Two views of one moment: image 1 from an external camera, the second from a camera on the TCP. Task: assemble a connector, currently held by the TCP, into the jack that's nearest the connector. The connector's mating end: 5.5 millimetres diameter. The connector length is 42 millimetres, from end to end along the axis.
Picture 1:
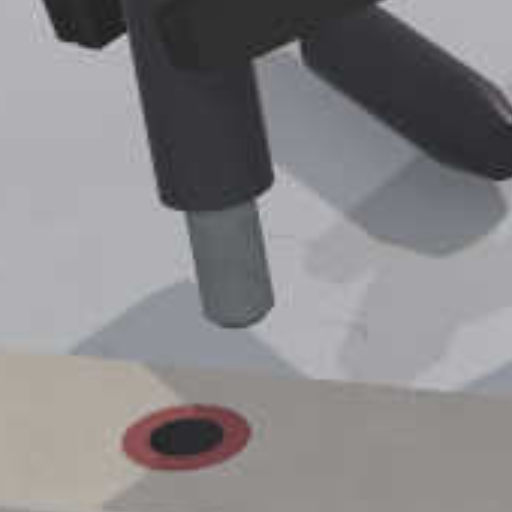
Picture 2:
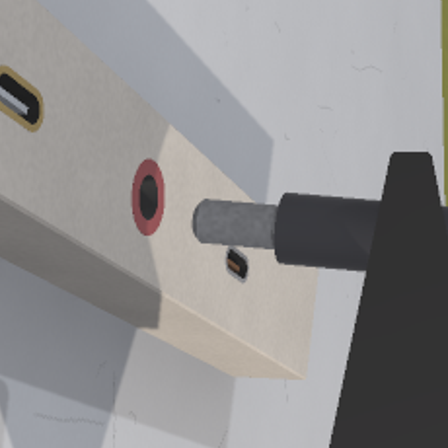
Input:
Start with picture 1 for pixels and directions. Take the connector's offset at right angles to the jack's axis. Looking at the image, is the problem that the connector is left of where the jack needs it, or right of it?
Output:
It's right of it.

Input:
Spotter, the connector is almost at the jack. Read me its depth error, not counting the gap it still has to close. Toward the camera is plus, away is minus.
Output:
-2 mm

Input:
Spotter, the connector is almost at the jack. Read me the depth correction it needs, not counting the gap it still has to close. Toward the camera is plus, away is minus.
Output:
+2 mm

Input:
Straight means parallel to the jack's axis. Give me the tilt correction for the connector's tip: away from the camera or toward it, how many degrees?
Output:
Away from the camera, 4.1°

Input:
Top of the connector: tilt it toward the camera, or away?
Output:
Toward

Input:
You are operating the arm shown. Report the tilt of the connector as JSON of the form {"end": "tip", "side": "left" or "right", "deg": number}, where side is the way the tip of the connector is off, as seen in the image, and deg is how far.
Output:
{"end": "tip", "side": "right", "deg": 4.0}
